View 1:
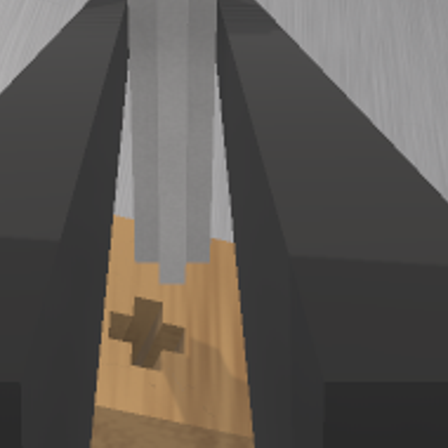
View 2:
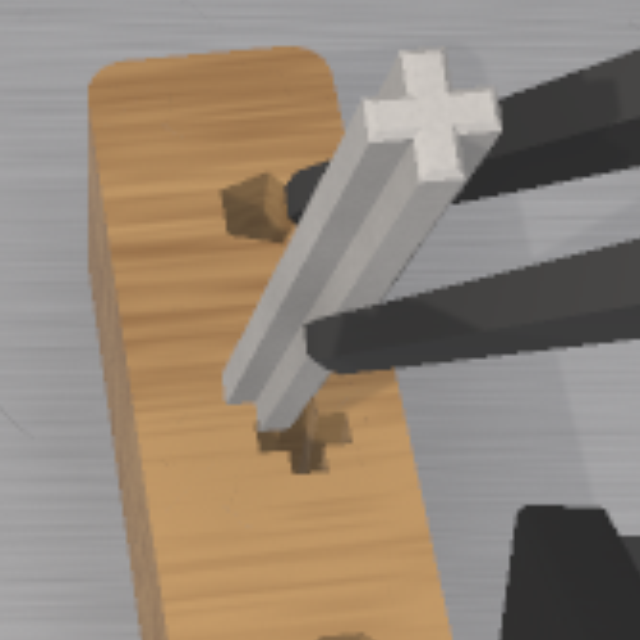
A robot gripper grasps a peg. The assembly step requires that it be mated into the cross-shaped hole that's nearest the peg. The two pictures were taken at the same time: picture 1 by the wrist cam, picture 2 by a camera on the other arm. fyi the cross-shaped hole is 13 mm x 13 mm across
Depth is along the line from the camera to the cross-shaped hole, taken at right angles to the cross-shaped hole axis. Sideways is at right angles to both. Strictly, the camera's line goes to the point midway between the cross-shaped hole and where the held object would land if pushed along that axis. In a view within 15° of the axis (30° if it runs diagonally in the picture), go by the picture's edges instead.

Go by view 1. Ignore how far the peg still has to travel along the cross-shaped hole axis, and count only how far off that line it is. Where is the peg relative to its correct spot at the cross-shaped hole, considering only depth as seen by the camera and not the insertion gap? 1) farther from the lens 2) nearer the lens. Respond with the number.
1
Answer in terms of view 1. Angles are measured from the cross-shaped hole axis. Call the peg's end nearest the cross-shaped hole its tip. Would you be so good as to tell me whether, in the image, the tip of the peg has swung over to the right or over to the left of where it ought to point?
It has swung 16° over to the right.
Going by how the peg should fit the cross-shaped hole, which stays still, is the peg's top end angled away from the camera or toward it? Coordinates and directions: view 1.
The top end is angled 8 degrees toward the camera.
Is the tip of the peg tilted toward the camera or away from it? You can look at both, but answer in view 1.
away
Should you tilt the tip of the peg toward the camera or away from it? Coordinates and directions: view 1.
toward
